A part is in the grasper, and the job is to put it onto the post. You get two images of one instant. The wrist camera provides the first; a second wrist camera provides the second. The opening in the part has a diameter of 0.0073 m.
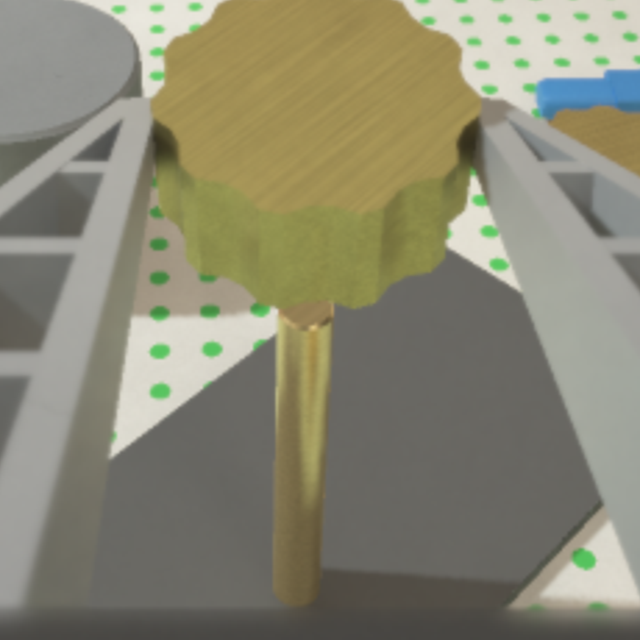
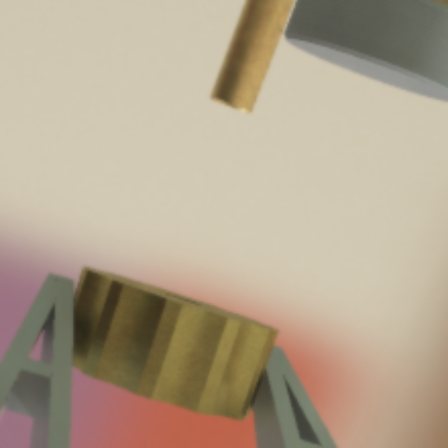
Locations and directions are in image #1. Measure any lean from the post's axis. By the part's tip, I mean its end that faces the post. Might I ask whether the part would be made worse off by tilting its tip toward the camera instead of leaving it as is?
No

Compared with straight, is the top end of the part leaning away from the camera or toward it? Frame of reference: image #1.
Toward

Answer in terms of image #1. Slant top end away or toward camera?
away

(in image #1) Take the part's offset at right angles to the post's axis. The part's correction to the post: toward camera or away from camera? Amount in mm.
Away from camera, 11.0 mm.

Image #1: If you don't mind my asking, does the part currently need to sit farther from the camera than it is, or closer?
farther

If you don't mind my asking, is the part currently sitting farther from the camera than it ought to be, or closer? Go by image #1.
closer
